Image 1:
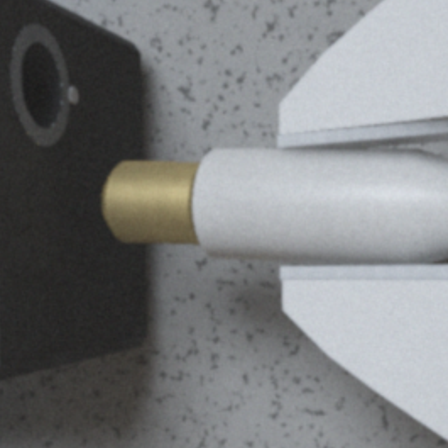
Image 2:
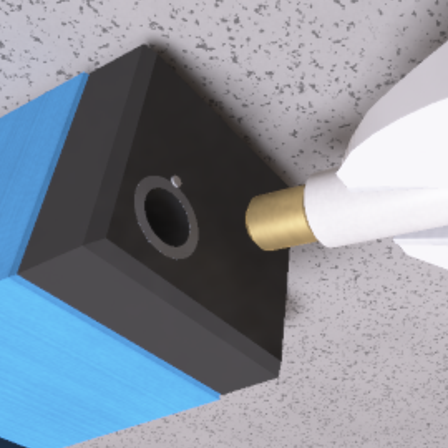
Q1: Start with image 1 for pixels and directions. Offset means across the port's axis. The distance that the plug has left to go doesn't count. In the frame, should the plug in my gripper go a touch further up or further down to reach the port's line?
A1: up
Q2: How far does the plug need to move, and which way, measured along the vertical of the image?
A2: 14.4 mm toward the top
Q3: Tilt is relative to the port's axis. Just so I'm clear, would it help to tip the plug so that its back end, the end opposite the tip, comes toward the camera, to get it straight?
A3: No
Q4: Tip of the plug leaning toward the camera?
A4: No
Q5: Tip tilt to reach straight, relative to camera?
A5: 8.8° toward the camera.
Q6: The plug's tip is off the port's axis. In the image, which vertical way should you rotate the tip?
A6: Down
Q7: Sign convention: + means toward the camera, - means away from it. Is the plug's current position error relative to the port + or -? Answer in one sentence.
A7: The error is -.
